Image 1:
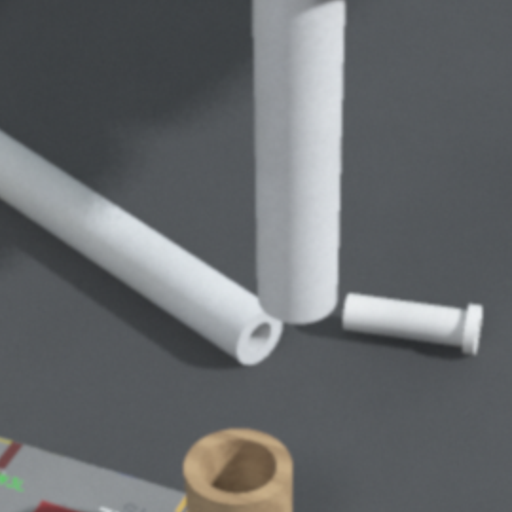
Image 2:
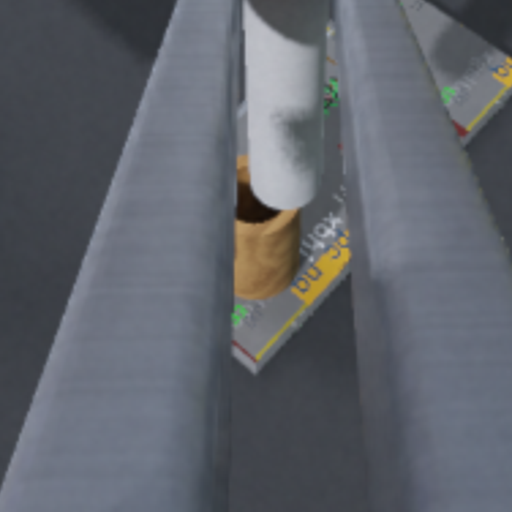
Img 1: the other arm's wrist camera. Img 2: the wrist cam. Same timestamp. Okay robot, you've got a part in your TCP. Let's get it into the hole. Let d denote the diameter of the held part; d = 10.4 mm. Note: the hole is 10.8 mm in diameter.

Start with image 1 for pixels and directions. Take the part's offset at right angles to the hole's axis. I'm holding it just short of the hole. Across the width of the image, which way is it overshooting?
To the right.

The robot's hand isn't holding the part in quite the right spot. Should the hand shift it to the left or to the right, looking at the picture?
It should shift it to the left.

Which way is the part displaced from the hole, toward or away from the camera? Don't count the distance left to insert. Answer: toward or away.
away

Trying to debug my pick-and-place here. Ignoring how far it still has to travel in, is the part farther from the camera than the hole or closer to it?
Farther

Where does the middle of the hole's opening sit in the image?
(238,465)

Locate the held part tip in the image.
(297,298)

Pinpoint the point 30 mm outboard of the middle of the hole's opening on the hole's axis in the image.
(233,295)

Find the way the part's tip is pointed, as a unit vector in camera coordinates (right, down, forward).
[-0.01, 0.70, 0.72]

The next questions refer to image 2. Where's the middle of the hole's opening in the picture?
(254,193)

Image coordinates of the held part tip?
(286,177)

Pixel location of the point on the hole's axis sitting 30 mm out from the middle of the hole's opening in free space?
(251,90)

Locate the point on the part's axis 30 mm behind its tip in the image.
(285,58)

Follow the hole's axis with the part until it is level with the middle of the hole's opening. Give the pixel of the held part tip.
(286,252)

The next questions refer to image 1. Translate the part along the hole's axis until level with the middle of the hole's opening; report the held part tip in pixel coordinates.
(296,426)
